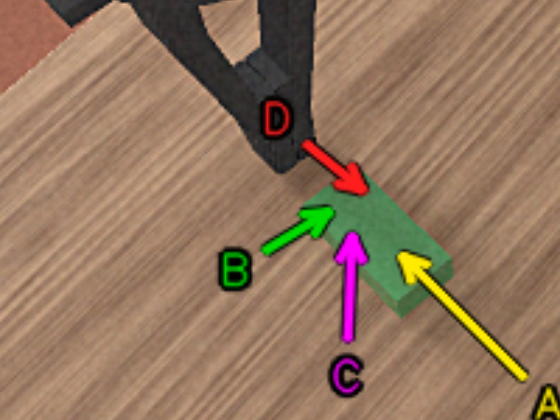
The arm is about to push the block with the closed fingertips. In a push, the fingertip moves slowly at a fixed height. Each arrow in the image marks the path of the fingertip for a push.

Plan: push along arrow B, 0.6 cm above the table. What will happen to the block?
It slides, and turns clockwise by about 25° (seen from above).

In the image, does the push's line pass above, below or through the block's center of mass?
Above it
